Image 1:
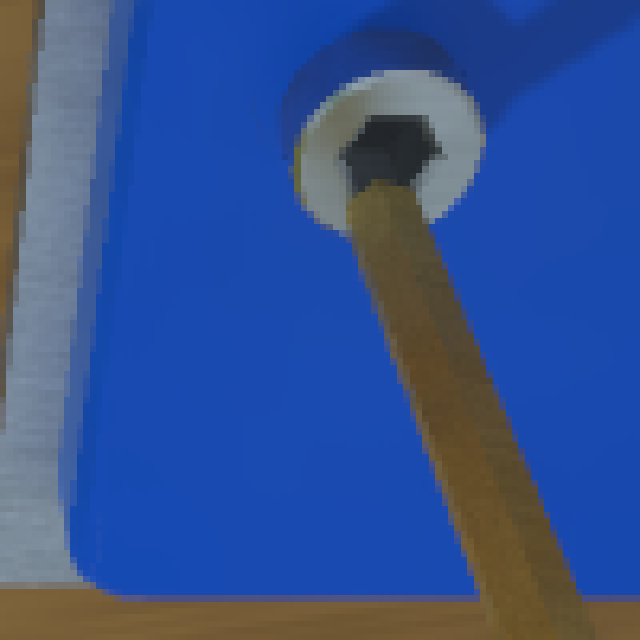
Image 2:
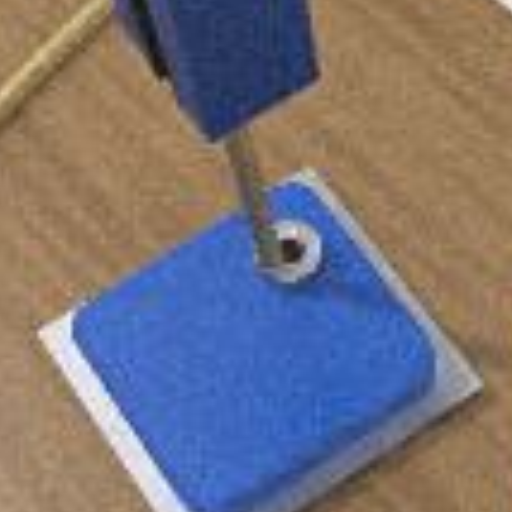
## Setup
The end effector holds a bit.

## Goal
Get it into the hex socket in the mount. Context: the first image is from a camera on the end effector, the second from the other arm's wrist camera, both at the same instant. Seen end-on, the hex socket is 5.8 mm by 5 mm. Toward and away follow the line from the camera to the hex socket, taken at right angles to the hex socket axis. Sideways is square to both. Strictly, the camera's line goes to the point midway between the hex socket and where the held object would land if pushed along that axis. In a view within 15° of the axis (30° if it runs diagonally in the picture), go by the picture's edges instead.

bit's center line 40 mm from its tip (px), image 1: x=526, y=590
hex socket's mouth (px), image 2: x=287, y=248
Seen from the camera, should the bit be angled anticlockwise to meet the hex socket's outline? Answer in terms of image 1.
Yes
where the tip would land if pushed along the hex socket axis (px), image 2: x=270, y=258
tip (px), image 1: x=379, y=211
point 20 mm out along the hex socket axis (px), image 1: x=458, y=330
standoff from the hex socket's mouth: 0.2 mm
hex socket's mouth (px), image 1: x=389, y=160
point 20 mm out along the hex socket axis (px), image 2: x=272, y=190
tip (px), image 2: x=270, y=258
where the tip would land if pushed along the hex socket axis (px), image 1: x=379, y=210
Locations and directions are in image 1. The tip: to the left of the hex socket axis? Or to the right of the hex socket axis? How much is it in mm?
left, 1.7 mm
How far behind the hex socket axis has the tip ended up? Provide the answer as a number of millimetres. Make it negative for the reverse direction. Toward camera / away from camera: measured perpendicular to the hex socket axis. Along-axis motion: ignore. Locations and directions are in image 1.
3.1
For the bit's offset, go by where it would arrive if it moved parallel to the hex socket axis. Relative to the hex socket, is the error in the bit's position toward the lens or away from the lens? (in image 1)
Away from the lens
